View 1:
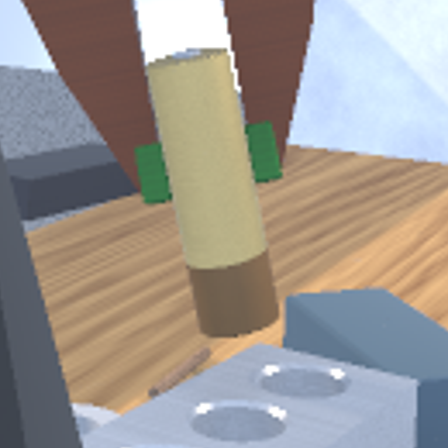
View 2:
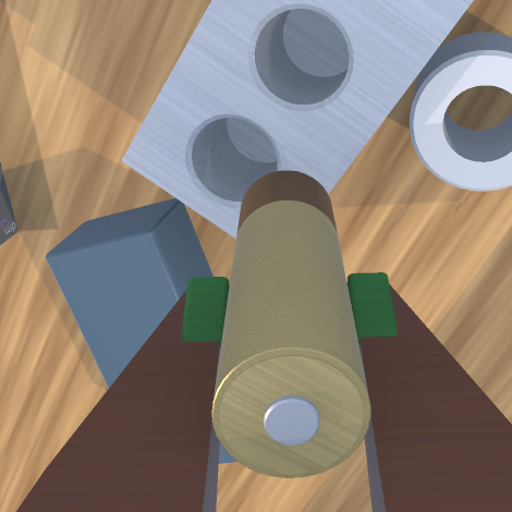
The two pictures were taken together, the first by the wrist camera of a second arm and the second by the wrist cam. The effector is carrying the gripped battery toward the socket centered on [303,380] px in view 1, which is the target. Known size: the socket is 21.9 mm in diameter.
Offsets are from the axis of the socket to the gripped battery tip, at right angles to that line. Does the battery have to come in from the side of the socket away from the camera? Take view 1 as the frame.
Yes
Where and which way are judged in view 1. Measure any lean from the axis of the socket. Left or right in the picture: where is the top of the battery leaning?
Left
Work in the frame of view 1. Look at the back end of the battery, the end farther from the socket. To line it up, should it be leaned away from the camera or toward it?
Away
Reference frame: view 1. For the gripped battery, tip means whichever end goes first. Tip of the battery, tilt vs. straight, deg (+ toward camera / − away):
-2°
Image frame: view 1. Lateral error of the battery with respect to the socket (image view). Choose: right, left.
Left
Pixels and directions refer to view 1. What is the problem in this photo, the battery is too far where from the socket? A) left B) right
A
